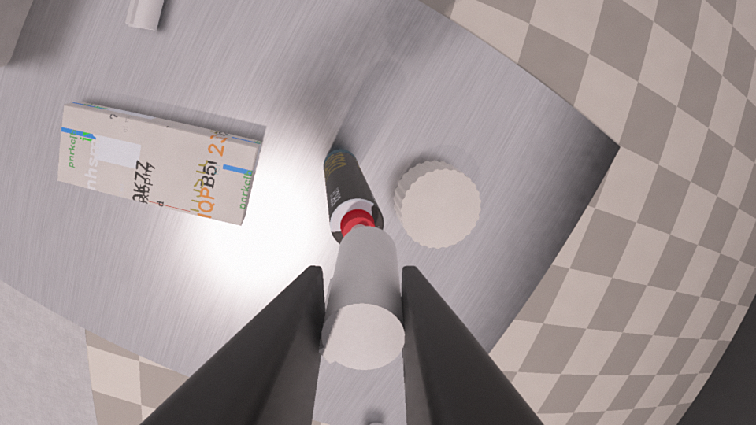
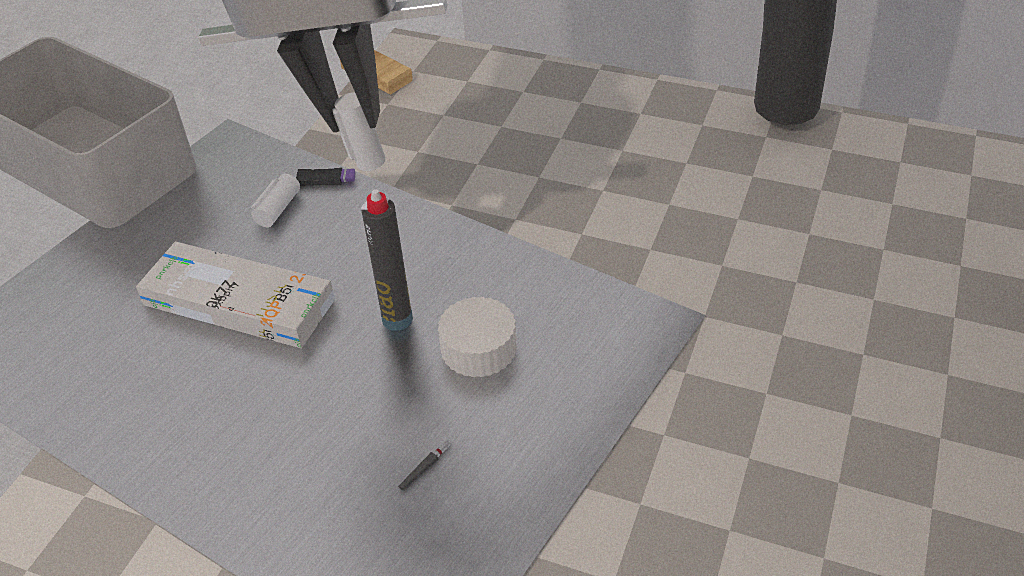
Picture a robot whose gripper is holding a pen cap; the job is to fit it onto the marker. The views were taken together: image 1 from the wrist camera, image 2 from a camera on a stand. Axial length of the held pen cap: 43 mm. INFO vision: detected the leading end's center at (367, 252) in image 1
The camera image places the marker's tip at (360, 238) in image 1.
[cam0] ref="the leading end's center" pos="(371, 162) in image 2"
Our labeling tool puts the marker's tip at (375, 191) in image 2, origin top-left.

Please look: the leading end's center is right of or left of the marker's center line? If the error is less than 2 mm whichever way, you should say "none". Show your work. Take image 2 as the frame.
Leading end at (371, 162), marker at (375, 191)
Gap along the axis ≈ 19.5 mm
Pushed straight on, it lands at (375, 187)
Its miss has a component of 1.4 px right
Scale that way ≈ 1.7 px/mm
Offset = 1.4 / 1.7 = 0.8 mm
Answer: none
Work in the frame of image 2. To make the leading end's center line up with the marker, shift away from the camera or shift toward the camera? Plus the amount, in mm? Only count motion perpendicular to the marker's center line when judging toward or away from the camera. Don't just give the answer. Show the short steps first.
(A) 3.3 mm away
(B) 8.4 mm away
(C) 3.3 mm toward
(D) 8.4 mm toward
Image 2: leading end at (371, 162), marker at (375, 191)
Image 1: leading end at (367, 252), marker at (360, 238)
Let g be the gap along the axis, d the offset away from image 2's camera, and s the offset to the right in image 2
s ≈ 0.8 mm
In image 2 it looks 17.2 mm out along the axis: 0.77 g + 0.63 d = 17.2
In image 1 it looks 4.8 mm out along the axis: 0.4 g - 0.92 d - 0.03 s = 4.8
Solving: g = 19.6 mm, d = 3.3 mm
Answer: C
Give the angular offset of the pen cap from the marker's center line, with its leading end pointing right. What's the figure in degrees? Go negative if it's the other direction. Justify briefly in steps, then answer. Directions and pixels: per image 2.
Leading end at (371, 162)
30 mm back along its center line: (356, 120)
If it were straight, that would be at (364, 119)
The difference has a component of 7.6 px left
At about 1.8 px/mm, that's 7.6 / 1.8 = 4.2 mm
Its rear end leans asin(4.2 / 30) = 8° that way, so its leading end points right
Answer: +8
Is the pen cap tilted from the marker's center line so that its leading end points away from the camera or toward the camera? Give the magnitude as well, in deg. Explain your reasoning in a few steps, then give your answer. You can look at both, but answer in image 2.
Leading end at (371, 162)
30 mm back along its center line: (356, 120)
If it were straight, that would be at (364, 119)
The difference has a component of 1.3 px away from the camera
At about 1.05 px/mm, that's 1.3 / 1.05 = 1.2 mm
Its rear end leans asin(1.2 / 30) = 2° that way, so its leading end points toward the camera
Answer: Toward, 2 degrees
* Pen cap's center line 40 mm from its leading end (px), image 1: (363, 331)
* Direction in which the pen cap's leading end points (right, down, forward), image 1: [0.00, -0.33, 0.94]
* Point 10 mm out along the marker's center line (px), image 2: (372, 178)
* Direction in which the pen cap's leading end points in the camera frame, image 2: [0.19, 0.70, 0.69]
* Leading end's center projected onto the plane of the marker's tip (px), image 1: (360, 229)
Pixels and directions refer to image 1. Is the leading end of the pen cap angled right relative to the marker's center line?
Yes
